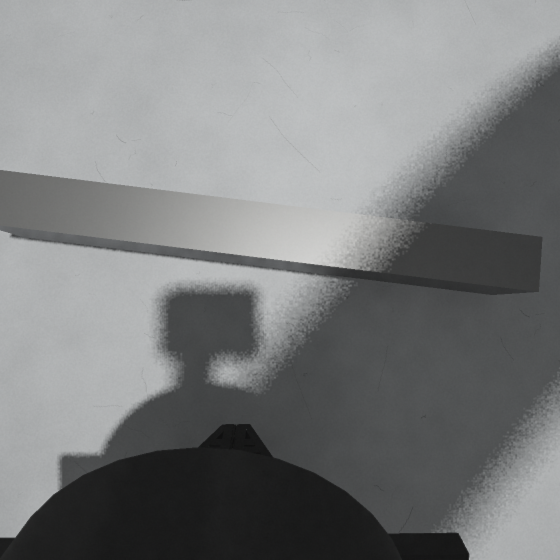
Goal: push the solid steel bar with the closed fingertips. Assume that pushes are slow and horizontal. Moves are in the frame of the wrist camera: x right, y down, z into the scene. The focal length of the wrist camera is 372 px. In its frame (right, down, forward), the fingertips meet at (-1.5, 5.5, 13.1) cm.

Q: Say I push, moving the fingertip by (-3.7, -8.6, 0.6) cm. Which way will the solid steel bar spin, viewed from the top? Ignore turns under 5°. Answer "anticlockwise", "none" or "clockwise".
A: clockwise
